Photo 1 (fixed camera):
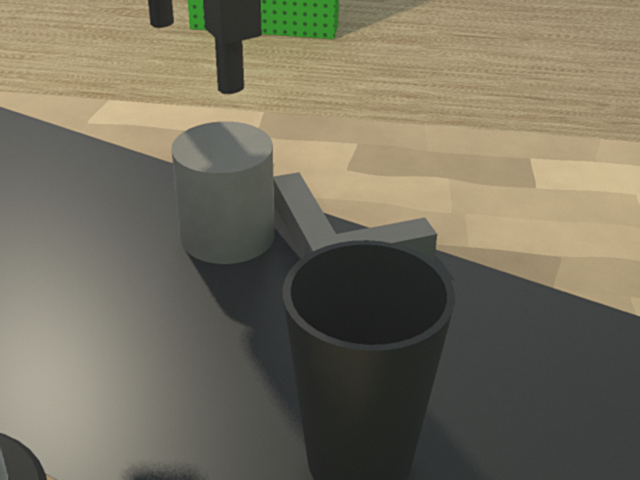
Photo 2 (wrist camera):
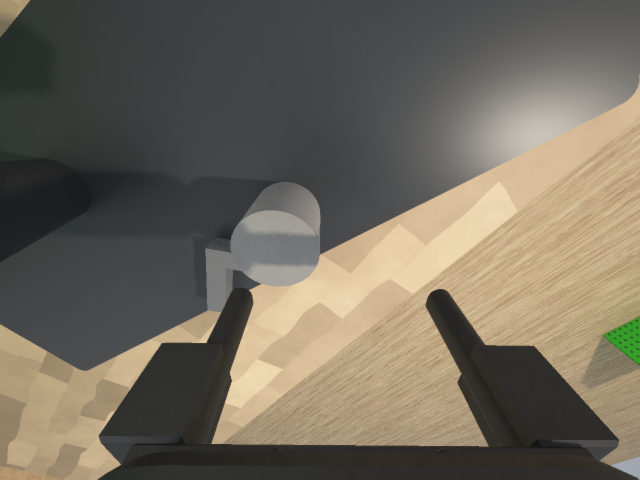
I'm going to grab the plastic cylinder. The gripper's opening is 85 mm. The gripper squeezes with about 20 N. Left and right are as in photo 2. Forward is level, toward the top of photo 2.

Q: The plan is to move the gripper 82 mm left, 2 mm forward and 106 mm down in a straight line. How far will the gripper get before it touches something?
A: About 87 mm
